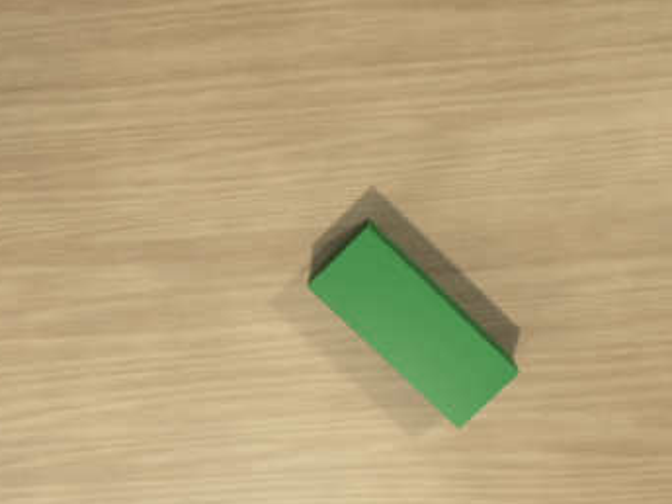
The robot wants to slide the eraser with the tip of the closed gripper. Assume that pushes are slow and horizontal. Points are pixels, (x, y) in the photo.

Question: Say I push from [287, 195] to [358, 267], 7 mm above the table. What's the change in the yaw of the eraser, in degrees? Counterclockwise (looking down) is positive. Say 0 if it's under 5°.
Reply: 0
